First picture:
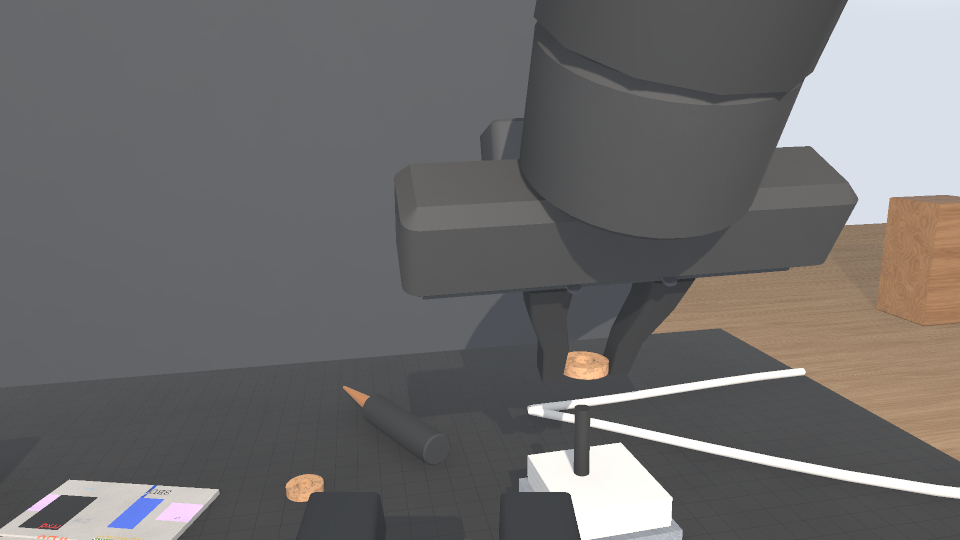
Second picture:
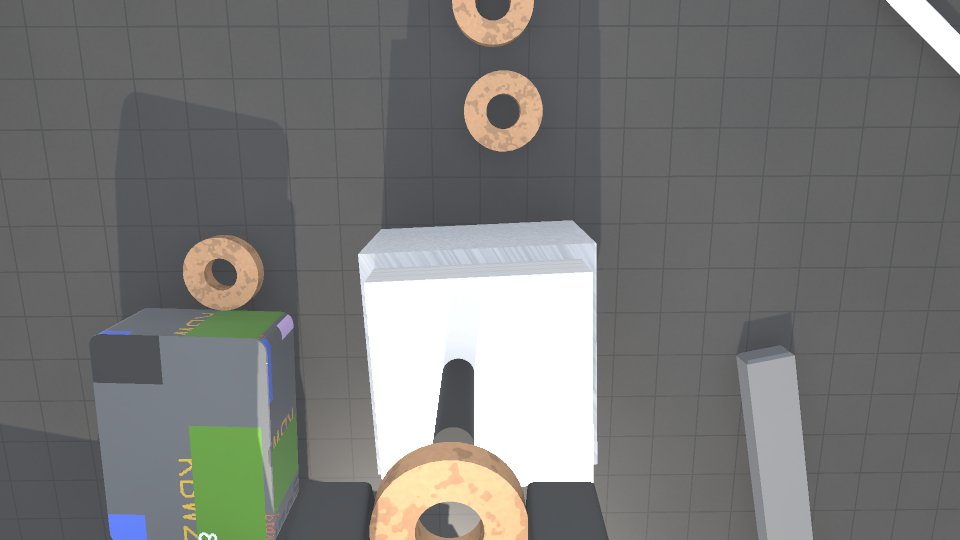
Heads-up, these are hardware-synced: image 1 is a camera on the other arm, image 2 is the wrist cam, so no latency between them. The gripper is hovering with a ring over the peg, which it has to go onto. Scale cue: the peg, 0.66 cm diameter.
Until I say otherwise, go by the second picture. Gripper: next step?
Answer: It's lined up and straight, so guide it straight on.
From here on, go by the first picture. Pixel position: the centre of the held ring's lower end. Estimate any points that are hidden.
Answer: (583, 370)
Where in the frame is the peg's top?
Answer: (582, 407)
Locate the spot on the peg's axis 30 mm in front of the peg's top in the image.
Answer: (583, 338)
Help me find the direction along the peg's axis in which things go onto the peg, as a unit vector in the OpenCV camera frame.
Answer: [0.02, 0.98, 0.22]
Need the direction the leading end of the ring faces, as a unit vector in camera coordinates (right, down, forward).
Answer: [0.00, 0.98, 0.21]
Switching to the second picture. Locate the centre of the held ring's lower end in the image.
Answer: (450, 509)
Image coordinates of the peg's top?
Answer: (453, 446)
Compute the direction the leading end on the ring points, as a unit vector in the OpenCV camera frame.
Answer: [-0.04, -0.22, 0.97]
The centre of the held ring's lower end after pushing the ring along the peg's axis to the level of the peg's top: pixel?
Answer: (454, 447)
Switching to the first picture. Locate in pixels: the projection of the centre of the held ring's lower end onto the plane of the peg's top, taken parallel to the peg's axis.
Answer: (582, 407)
